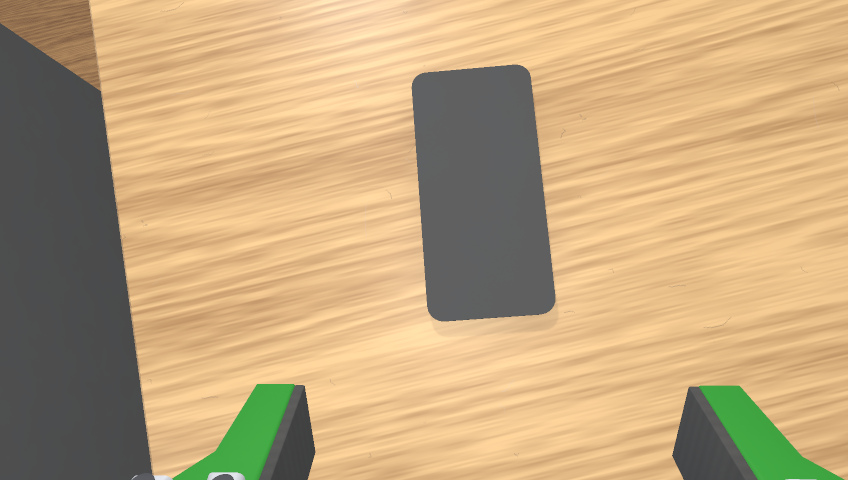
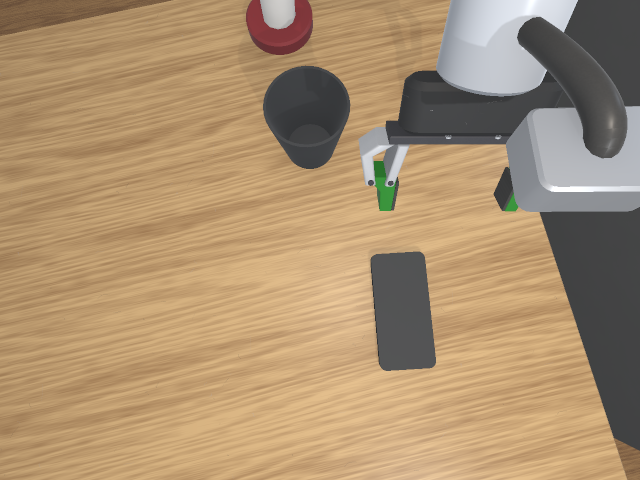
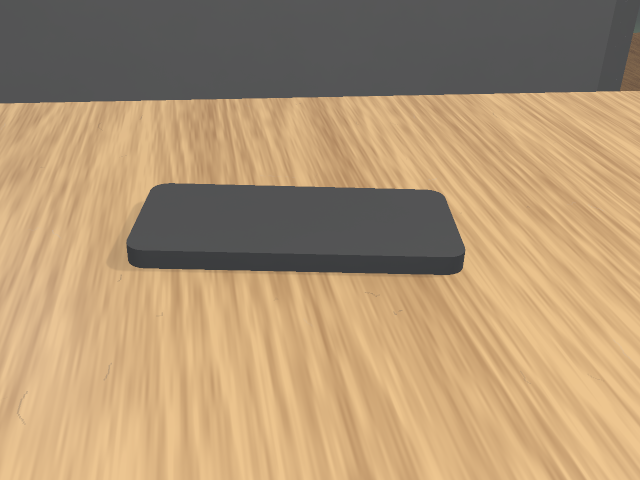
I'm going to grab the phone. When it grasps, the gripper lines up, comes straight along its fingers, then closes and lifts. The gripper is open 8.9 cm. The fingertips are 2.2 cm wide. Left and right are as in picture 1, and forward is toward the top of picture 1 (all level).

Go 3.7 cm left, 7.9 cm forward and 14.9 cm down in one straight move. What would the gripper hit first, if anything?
The phone
